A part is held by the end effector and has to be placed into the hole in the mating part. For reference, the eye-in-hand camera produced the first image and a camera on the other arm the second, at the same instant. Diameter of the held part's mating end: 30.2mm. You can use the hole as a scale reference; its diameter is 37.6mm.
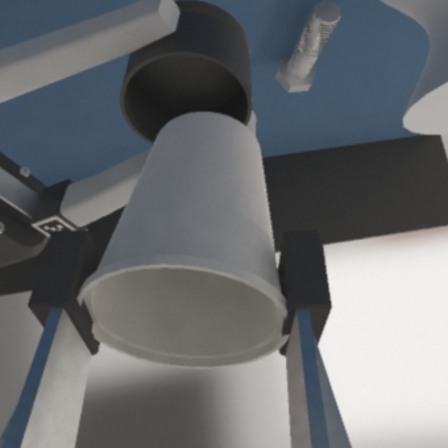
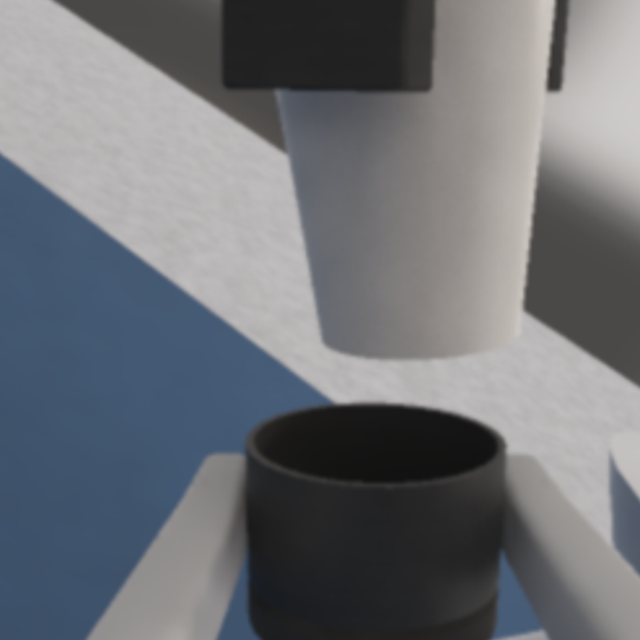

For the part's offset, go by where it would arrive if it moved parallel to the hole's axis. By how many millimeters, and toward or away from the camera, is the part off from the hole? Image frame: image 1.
2.9 mm away from the camera.
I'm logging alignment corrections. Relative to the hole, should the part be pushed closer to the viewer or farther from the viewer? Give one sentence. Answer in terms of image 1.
It should be pushed closer to the viewer.
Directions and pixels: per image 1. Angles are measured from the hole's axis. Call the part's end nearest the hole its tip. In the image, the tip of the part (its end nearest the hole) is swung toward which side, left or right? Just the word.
right
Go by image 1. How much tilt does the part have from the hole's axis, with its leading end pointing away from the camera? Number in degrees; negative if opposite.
2
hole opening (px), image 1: (186, 107)
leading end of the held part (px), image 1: (207, 153)
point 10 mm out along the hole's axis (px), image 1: (184, 130)
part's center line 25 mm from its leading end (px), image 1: (198, 222)
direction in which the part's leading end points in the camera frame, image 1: [0.05, -0.69, 0.72]
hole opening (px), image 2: (375, 439)
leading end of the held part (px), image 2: (419, 333)
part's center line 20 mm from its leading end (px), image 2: (414, 201)
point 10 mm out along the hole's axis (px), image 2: (377, 376)
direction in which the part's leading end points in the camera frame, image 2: [0.06, 0.95, 0.30]
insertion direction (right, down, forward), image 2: [-0.01, 0.96, 0.27]
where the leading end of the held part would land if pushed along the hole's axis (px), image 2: (416, 431)
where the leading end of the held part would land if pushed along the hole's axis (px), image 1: (209, 116)
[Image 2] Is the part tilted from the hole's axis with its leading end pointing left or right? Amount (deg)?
4° right
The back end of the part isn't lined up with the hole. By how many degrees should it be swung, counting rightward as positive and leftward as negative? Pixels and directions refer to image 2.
+4°
